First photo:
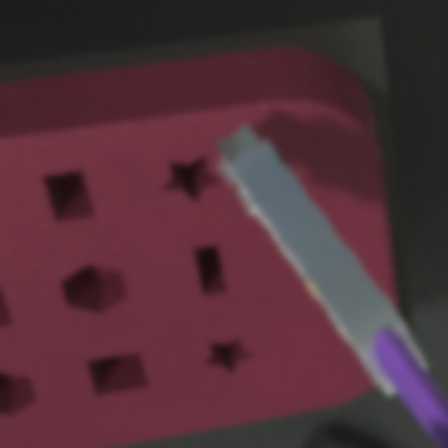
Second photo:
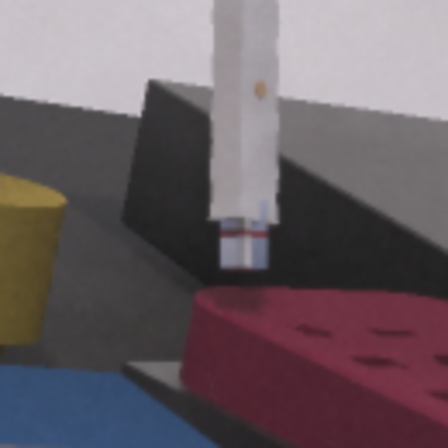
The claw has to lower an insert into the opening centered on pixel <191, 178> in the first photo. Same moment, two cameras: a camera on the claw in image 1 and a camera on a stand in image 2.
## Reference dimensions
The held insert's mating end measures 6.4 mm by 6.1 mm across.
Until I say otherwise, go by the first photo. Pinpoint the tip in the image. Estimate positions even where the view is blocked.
(238, 146)
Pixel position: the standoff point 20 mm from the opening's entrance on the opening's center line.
(195, 290)
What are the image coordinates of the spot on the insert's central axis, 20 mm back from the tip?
(314, 250)
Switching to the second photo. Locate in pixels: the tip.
(243, 269)
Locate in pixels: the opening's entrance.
(312, 331)
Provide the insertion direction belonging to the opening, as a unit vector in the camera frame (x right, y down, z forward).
[-0.18, 0.98, 0.10]
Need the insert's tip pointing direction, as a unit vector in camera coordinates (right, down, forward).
[-0.02, 0.98, -0.22]
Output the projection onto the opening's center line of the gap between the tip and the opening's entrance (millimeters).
7
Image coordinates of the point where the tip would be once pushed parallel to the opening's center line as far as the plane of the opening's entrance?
(234, 316)
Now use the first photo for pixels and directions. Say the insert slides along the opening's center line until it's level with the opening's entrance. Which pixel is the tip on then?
(235, 112)
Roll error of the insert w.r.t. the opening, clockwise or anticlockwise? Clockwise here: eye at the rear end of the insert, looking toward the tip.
Anticlockwise
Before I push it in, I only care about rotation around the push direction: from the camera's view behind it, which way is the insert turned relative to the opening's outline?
Counterclockwise
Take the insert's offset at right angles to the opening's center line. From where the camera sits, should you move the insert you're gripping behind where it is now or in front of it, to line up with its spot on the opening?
Behind
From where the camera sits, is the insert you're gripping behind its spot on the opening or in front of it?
In front
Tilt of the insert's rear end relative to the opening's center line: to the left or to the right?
Right
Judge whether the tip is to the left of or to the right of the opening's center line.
Right
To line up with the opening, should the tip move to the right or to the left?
Left
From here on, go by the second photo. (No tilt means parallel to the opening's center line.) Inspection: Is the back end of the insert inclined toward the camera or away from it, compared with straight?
The back end is inclined 17° away from the camera.
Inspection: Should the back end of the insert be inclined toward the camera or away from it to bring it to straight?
The back end should be inclined 17° toward the camera.
